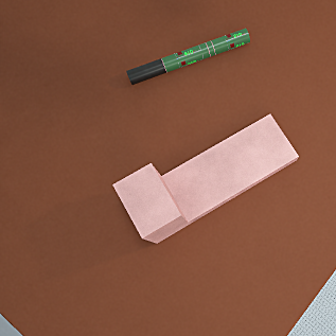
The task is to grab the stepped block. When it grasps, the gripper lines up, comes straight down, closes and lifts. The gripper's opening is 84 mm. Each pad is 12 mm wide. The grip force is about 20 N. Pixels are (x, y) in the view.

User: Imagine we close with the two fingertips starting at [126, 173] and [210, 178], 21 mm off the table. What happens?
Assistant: It slips out as the fingers close.
